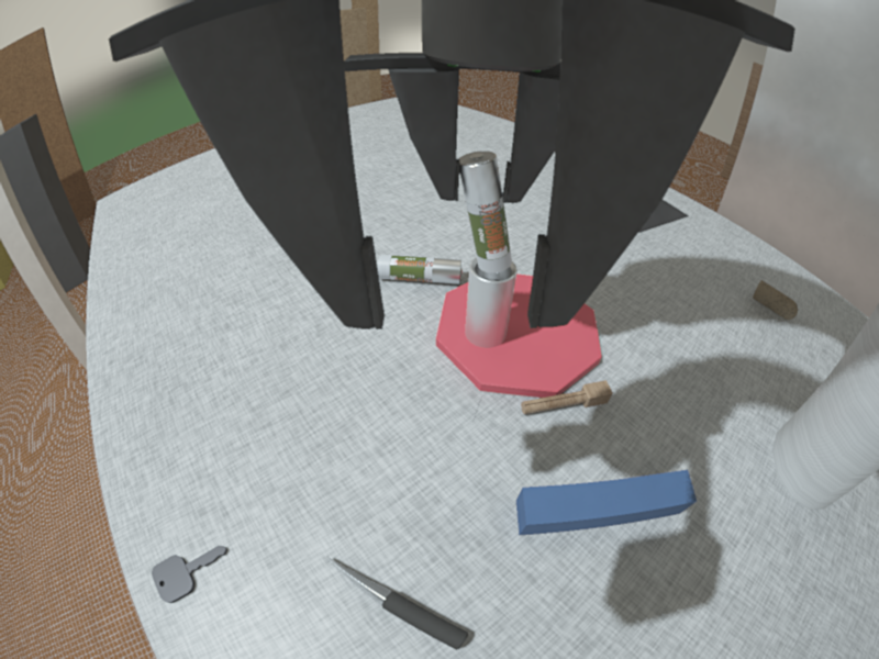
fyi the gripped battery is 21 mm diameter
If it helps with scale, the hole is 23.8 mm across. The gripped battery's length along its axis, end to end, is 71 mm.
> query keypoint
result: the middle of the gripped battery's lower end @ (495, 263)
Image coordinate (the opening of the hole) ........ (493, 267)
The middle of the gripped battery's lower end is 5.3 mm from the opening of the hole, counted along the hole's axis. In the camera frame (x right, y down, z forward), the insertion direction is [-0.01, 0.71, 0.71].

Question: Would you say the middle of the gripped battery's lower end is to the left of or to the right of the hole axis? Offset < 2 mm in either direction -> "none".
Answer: none

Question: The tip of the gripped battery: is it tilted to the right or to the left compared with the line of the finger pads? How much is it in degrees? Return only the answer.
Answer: 13° right

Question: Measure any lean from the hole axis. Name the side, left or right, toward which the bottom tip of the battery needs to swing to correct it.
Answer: left

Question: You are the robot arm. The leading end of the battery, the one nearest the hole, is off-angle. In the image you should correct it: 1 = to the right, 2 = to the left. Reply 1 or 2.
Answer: 2

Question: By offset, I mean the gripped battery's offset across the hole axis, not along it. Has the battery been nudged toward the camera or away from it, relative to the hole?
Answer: Toward it

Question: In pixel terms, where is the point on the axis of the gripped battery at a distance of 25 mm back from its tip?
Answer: (489, 228)

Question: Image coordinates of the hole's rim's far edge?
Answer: (494, 256)

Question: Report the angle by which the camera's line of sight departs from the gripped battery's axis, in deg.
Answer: 54

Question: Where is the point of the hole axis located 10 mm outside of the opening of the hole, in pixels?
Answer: (495, 254)

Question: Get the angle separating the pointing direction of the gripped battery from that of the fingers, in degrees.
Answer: 14

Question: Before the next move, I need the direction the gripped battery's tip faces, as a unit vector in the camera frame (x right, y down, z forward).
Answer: [0.21, 0.70, 0.68]

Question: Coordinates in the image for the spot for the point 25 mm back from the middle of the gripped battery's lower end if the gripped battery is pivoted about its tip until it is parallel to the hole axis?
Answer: (499, 228)

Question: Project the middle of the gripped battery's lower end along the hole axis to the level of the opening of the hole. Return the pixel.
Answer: (494, 269)
